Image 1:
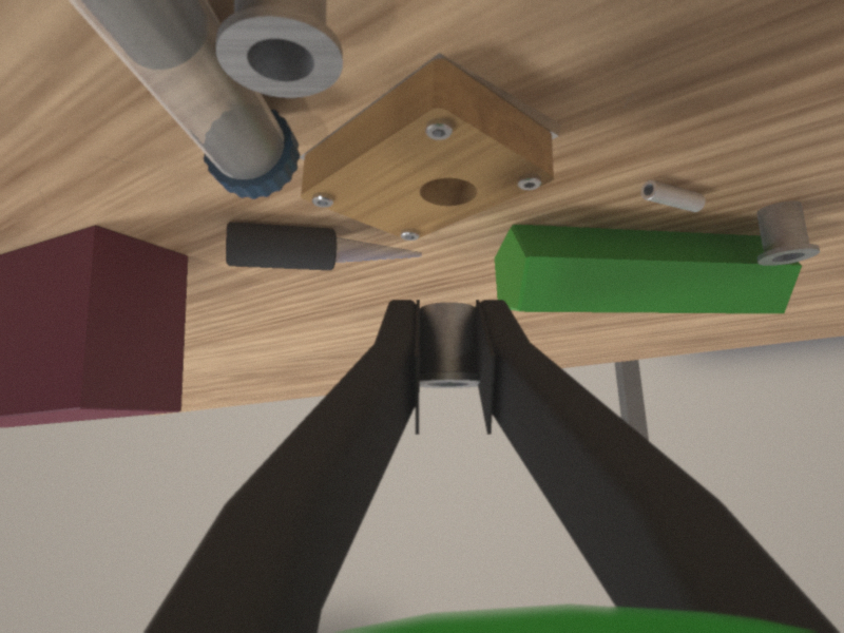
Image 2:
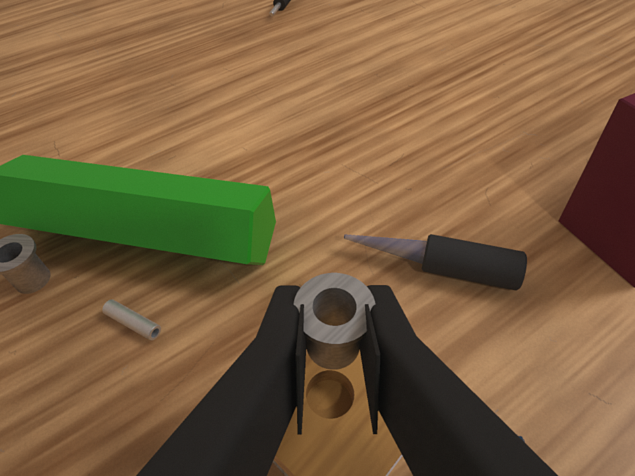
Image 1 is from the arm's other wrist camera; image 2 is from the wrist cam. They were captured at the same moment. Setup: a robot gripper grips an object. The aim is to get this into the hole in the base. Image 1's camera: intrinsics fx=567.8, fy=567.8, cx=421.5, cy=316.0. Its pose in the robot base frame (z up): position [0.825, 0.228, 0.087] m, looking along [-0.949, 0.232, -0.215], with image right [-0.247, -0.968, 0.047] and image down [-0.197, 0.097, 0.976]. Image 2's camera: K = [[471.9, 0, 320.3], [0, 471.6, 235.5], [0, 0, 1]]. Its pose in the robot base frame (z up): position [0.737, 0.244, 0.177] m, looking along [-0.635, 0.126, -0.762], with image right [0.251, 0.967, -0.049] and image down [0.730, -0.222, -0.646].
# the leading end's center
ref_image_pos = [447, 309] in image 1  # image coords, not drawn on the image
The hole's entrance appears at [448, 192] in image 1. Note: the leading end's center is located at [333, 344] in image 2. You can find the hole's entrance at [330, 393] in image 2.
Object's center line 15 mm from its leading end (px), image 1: [448, 362]
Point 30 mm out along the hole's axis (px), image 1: [447, 290]
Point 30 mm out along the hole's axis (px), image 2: [333, 360]
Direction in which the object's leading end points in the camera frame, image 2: [0.00, 0.64, 0.77]
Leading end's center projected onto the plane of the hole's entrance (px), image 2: [328, 384]
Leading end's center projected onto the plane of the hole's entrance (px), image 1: [449, 197]

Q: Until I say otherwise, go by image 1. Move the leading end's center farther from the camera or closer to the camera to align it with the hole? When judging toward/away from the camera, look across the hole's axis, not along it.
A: Closer

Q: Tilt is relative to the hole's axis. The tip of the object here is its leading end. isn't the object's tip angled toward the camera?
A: yes
